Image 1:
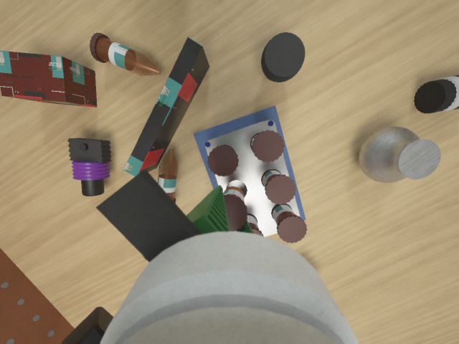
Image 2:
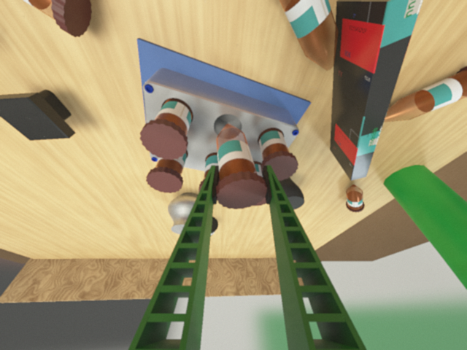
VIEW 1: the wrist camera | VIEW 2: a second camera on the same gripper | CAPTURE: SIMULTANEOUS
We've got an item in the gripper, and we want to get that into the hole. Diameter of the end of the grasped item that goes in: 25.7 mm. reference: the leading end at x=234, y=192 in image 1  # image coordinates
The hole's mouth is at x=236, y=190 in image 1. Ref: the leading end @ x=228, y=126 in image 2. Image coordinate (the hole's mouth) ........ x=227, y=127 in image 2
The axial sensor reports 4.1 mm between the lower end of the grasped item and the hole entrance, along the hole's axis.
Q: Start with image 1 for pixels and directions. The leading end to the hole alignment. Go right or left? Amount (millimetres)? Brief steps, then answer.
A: Leading end at x=234, y=192, hole at x=236, y=190
Gap along the axis ≈ 4.1 mm
Pushed straight in, it lands at x=234, y=191
Its miss has a component of 2.3 px left
Scale that way ≈ 0.77 px/mm
Offset = 2.3 / 0.77 = 3.0 mm
Answer: right, 3.0 mm
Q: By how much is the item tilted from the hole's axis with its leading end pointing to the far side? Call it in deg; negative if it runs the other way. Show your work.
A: Leading end at x=234, y=192
50 mm back along its center line: x=231, y=203
If it were straight, that would be at x=234, y=208
The difference has a component of 4.4 px to the near side
At about 0.92 px/mm, that's 4.4 / 0.92 = 4.8 mm
Its tail end leans asin(4.8 / 50) = 6° that way, so its leading end points to the far side
Answer: 6
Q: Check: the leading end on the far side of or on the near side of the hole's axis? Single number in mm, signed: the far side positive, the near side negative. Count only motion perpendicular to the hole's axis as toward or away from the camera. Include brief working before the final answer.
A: Image 1: leading end at x=234, y=192, hole at x=236, y=190
Image 2: leading end at x=228, y=126, hole at x=227, y=127
Let g be the gap along the axis, d the offset away from image 1's camera, and s the offset to the right in image 1
s ≈ -3.1 mm
In image 1 it looks 2.4 mm out along the axis: 0.3 g + 0.95 d + 0.02 s = 2.4
In image 2 it looks -0.7 mm out along the axis: 0.52 g - 0.44 d + 0.73 s = -0.7
Solving: g = 4.1 mm, d = 1.3 mm
Answer: 1.3
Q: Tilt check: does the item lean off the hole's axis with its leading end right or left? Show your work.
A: Leading end at x=234, y=192
50 mm back along its center line: x=231, y=203
If it were straight, that would be at x=234, y=208
The difference has a component of 2.9 px left
At about 0.98 px/mm, that's 2.9 / 0.98 = 3.0 mm
Its tail end leans asin(3.0 / 50) = 3° that way, so its leading end points right
Answer: right
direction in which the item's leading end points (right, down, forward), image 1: [0.08, -0.12, 0.99]
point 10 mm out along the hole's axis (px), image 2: x=227, y=133
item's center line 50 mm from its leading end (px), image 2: x=235, y=162
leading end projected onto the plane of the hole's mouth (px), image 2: x=228, y=124
